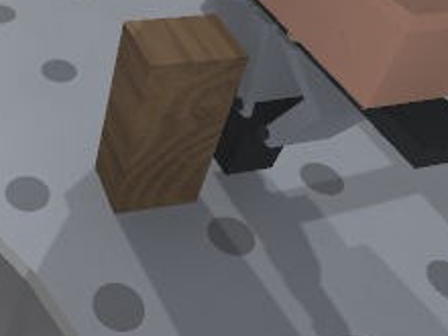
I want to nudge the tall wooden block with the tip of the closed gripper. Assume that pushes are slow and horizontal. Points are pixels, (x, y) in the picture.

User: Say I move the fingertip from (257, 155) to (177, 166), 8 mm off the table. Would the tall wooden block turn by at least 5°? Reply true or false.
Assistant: false
